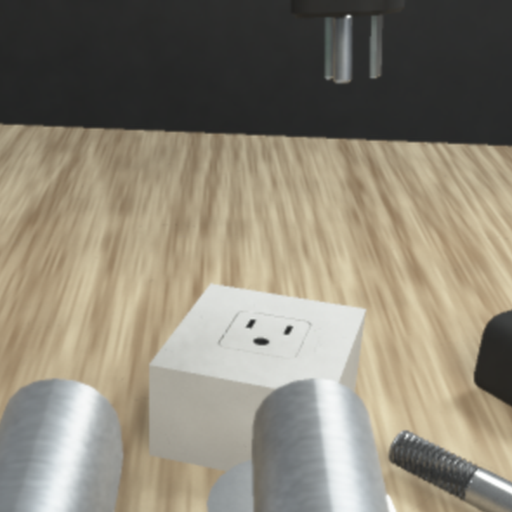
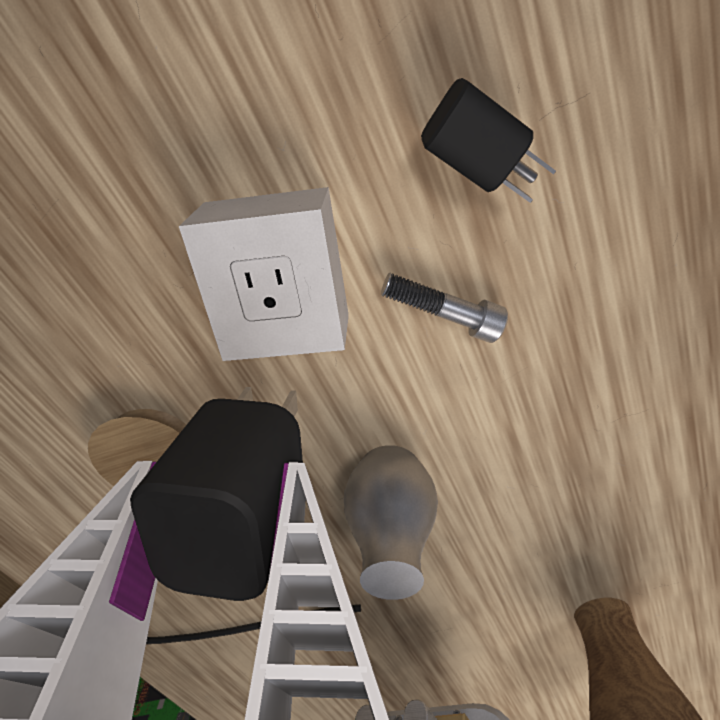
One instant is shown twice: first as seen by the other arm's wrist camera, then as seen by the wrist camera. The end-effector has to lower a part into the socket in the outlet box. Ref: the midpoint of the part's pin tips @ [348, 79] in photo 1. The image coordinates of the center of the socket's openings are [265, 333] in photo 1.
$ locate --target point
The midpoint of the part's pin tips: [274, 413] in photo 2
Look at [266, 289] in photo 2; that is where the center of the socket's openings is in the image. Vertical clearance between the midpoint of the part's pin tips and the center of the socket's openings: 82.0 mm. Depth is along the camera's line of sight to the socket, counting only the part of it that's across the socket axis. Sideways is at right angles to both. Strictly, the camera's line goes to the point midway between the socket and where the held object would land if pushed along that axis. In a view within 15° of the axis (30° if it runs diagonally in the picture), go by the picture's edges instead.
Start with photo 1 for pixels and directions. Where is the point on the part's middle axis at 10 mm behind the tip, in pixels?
[348, 40]
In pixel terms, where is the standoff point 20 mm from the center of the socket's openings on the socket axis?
[269, 277]
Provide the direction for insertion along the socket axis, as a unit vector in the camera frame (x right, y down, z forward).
[-0.05, 0.85, 0.53]
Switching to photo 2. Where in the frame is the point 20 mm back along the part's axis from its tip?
[248, 458]
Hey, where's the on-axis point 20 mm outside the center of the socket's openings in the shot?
[256, 312]
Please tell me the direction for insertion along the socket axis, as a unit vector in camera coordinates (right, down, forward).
[0.04, -0.54, 0.84]
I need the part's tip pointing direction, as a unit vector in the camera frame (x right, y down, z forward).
[0.17, -0.47, 0.87]
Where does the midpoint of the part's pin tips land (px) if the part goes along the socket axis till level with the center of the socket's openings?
[309, 288]
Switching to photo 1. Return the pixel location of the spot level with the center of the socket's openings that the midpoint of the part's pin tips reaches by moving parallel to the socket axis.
[319, 345]
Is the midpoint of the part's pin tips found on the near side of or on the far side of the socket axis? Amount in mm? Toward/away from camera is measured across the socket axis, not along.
near side, 5 mm
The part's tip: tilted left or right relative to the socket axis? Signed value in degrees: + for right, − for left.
6
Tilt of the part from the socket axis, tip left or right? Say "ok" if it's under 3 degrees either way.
right
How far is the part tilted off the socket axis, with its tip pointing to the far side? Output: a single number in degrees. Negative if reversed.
-7
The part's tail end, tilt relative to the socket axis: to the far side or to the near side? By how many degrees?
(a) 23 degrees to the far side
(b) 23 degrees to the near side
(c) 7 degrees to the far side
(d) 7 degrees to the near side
c
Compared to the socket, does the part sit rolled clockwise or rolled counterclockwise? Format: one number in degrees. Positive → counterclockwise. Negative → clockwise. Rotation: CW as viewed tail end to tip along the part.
-6
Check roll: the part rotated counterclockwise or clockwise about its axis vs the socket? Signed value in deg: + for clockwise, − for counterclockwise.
6
